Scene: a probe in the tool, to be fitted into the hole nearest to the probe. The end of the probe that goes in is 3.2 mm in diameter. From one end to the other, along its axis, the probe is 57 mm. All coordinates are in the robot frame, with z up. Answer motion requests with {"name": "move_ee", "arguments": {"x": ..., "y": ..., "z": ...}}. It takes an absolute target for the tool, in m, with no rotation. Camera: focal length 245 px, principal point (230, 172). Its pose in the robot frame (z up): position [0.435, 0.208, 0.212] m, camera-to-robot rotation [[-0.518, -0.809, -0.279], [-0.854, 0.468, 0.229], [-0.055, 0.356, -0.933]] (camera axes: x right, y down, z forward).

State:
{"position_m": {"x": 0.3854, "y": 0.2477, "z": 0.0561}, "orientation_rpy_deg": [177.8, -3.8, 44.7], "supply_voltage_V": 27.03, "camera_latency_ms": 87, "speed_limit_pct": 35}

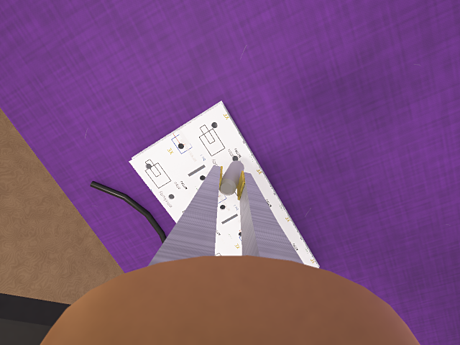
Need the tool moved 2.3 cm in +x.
{"name": "move_ee", "arguments": {"x": 0.4084, "y": 0.2477, "z": 0.0561}}

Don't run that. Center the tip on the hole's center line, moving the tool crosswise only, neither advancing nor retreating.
{"name": "move_ee", "arguments": {"x": 0.3887, "y": 0.2506, "z": 0.0564}}
